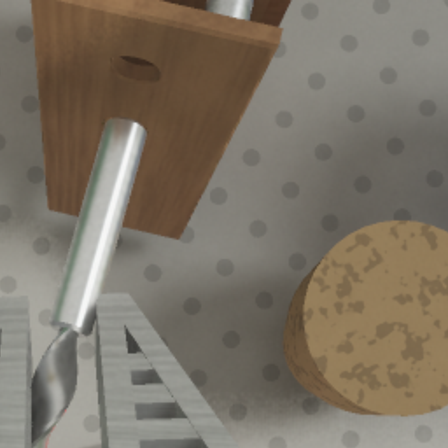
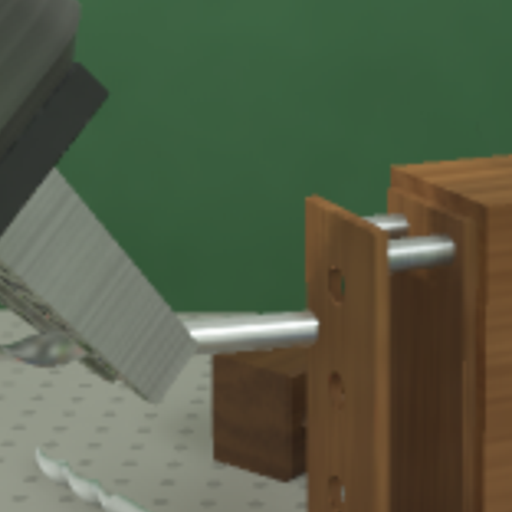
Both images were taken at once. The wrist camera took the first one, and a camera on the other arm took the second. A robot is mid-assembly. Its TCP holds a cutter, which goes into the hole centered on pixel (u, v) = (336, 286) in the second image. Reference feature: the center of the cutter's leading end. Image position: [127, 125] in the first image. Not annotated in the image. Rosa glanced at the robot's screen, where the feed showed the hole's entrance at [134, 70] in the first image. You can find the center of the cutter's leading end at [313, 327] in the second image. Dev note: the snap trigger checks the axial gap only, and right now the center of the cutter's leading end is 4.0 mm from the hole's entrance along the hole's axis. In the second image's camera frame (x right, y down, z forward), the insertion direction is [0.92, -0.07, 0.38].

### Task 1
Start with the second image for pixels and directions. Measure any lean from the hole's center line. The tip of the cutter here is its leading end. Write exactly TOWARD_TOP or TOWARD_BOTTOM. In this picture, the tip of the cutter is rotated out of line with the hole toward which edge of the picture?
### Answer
TOWARD_BOTTOM
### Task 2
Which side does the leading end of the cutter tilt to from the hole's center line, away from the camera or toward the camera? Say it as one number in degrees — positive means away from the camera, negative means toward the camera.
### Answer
-1.7
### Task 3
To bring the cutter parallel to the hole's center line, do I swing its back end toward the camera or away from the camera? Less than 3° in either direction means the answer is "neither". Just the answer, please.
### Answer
neither
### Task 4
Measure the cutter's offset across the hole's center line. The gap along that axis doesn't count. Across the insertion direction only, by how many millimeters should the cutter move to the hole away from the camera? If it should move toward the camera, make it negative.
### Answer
-1 mm
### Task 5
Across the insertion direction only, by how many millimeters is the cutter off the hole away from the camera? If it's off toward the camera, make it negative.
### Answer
+1 mm
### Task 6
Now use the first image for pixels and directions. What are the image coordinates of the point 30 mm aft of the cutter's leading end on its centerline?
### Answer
[61, 359]
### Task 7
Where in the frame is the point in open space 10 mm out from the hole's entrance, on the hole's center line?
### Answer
[115, 153]
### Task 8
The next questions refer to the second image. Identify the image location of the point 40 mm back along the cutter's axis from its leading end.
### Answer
[58, 349]
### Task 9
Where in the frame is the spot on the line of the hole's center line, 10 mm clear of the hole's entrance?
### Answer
[276, 293]
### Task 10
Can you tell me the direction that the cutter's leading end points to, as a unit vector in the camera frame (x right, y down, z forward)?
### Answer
[0.94, -0.03, 0.34]
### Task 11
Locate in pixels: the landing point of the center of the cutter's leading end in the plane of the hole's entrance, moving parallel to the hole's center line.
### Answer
[337, 324]
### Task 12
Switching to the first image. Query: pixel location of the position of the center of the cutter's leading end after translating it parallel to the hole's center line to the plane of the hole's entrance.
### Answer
[134, 93]
